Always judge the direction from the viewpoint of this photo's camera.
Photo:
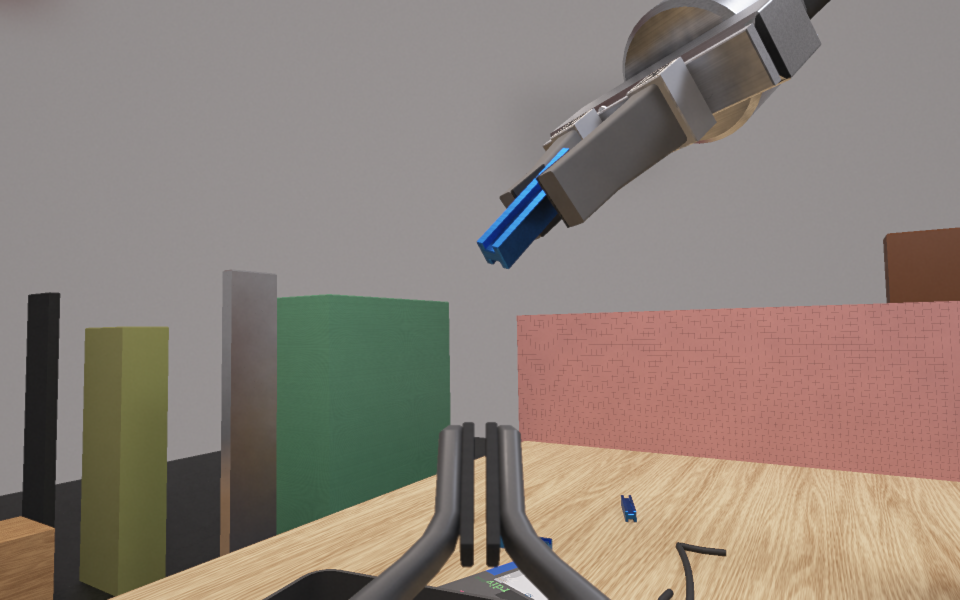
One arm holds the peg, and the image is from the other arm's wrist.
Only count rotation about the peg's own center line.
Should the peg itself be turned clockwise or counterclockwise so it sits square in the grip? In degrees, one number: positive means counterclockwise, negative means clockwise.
25.3
